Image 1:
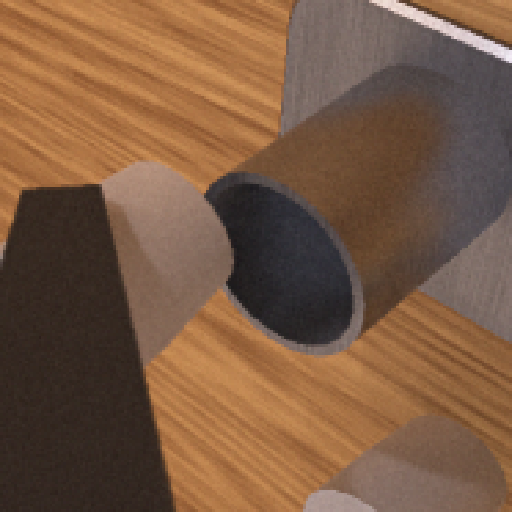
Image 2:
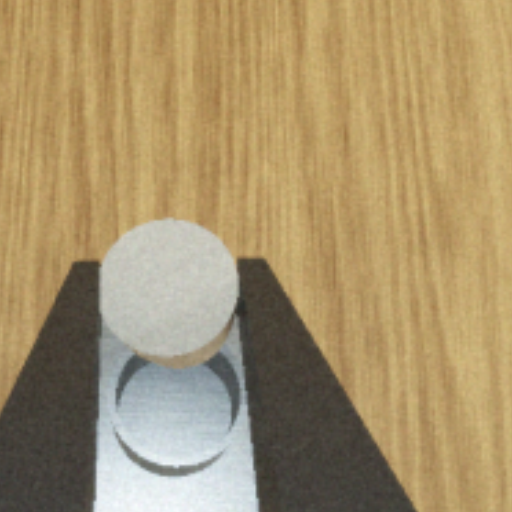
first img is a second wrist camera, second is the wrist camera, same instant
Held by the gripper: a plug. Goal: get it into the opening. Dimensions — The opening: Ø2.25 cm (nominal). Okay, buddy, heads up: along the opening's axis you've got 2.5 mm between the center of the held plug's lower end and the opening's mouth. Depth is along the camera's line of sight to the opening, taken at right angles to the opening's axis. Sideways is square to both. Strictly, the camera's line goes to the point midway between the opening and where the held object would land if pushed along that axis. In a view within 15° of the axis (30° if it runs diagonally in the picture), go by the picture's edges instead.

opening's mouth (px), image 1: (277, 266)
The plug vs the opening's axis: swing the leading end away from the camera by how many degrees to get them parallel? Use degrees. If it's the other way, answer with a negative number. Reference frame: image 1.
5.4
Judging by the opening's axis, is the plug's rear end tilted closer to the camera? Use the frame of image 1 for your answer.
no
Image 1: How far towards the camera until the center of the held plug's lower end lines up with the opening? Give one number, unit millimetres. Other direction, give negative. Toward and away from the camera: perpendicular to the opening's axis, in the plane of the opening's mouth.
8.2
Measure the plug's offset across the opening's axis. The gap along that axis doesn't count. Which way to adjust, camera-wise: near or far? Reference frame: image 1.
Near.
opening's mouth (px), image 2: (178, 396)
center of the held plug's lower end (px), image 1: (177, 223)
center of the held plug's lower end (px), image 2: (179, 317)
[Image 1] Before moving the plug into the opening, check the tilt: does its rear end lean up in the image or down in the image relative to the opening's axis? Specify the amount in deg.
3.4 degrees down
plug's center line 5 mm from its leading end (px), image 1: (149, 245)
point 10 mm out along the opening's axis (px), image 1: (221, 308)
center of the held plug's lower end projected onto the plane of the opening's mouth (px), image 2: (179, 320)
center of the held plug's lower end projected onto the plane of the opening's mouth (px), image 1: (190, 214)
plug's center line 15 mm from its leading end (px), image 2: (172, 298)
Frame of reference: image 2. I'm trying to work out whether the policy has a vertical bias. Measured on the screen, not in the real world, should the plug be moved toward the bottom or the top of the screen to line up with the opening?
Bottom
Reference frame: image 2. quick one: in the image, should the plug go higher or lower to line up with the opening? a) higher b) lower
b
